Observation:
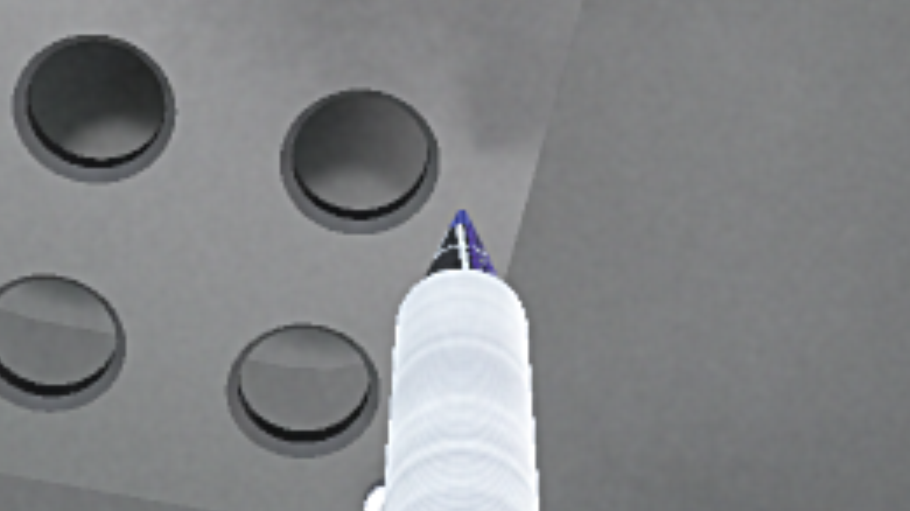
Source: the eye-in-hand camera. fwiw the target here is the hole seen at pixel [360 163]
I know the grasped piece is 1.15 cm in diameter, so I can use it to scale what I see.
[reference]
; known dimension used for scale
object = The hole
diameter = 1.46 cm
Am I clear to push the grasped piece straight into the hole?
No. Tilt the grasped piece's rear end 3° right and 4° farther from the camera, pivoting on its leading end. Shift the grasped piece 10 mm left. Then guide it straight in.
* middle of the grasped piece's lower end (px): [461, 215]
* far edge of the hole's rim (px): [364, 225]
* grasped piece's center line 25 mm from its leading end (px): [461, 326]
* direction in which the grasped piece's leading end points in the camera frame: [0.01, -0.27, 0.96]
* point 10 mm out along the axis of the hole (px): [360, 205]
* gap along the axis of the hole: 12 mm
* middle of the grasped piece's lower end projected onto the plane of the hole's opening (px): [456, 163]
